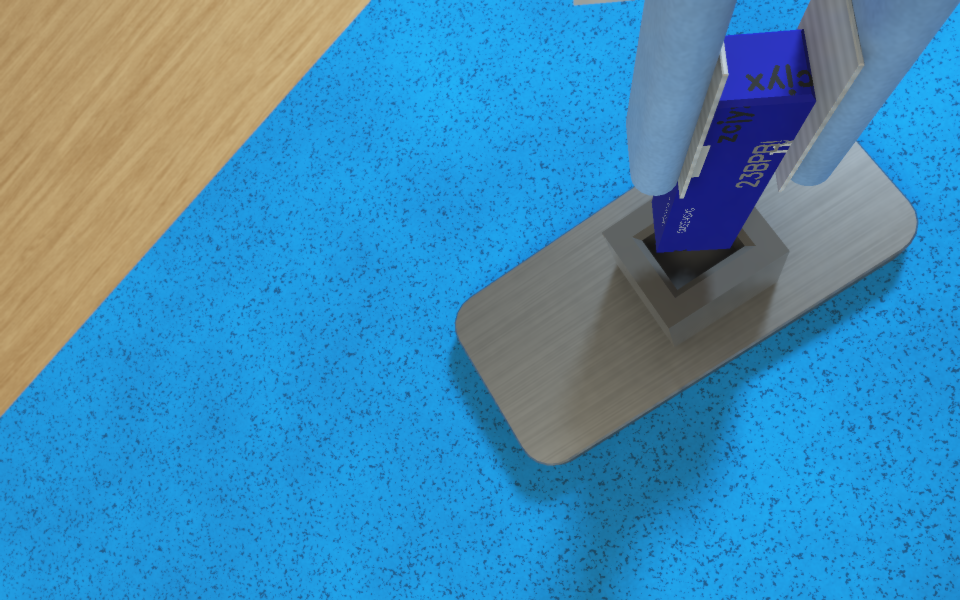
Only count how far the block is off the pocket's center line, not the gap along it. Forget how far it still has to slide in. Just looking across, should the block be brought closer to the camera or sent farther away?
closer
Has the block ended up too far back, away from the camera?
Yes
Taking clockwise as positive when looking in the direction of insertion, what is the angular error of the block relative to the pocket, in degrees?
28.7°
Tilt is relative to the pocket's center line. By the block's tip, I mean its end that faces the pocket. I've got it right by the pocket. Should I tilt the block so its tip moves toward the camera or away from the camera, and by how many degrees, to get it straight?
Tip away from the camera, 5.3°
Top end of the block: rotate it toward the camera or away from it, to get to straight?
Toward
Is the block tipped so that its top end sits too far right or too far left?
right
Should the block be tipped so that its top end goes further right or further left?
left
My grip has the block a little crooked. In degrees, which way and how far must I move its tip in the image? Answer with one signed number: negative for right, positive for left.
-10.4°
